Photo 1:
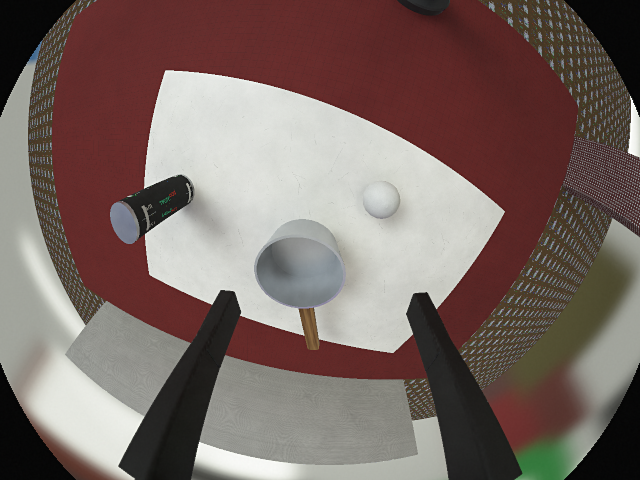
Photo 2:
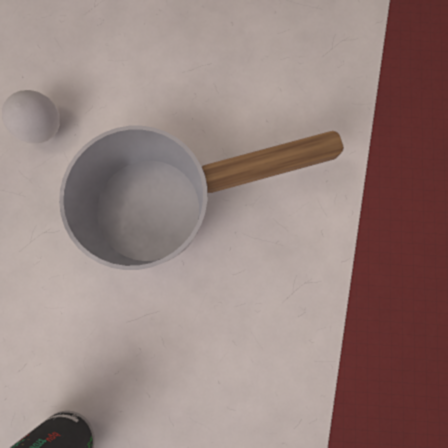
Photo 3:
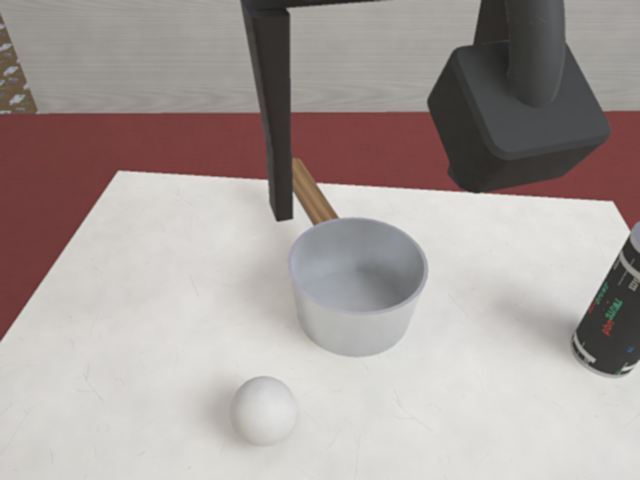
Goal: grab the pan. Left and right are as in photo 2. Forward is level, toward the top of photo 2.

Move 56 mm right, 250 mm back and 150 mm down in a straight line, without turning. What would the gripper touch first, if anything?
The can
